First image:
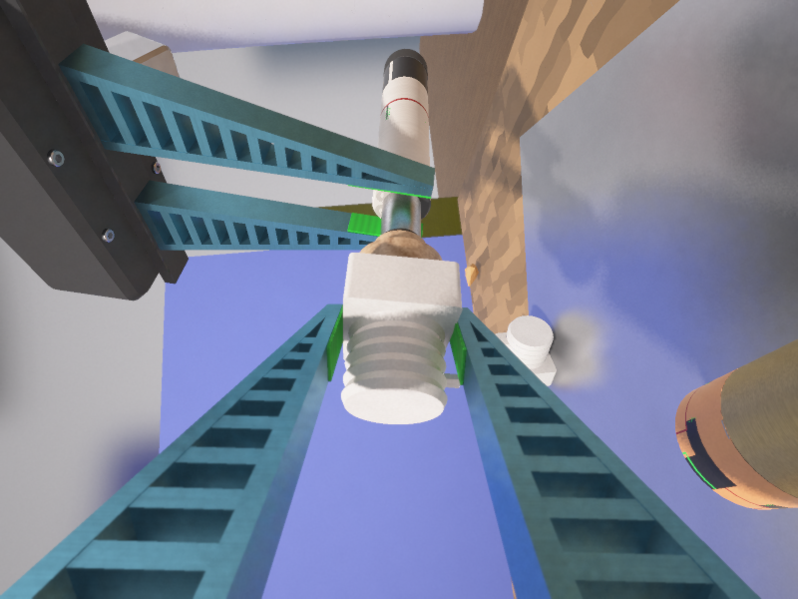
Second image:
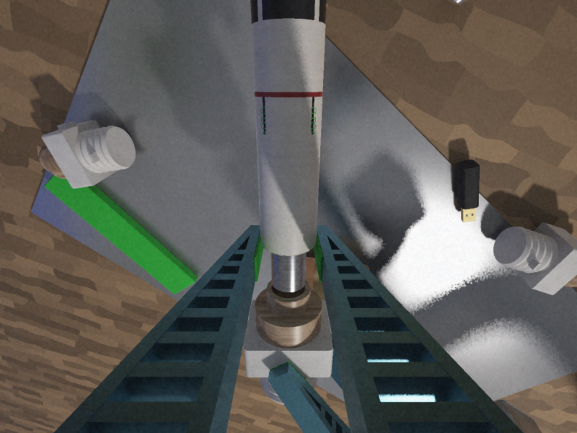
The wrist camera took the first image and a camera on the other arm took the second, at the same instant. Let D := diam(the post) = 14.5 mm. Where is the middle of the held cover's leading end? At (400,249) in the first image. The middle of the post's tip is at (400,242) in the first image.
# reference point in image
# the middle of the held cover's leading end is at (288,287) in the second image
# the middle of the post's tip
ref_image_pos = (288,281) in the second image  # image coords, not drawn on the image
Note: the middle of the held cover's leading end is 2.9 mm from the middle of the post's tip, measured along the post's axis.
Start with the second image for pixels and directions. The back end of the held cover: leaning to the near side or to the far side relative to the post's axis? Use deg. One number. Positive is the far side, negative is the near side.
0
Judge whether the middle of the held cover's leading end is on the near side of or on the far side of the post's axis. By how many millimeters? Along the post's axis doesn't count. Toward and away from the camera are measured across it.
0.0 mm
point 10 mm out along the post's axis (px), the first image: (399,264)
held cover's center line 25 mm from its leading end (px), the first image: (397,309)
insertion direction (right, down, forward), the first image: [0.03, -0.82, 0.57]
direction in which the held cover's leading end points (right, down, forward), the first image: [0.03, -0.82, 0.58]
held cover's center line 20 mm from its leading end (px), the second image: (288,323)
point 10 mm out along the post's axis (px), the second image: (288,300)
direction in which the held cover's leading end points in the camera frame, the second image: [0.00, -0.92, -0.40]
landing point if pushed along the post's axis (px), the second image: (288,281)
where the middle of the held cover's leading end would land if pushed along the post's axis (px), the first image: (400,242)
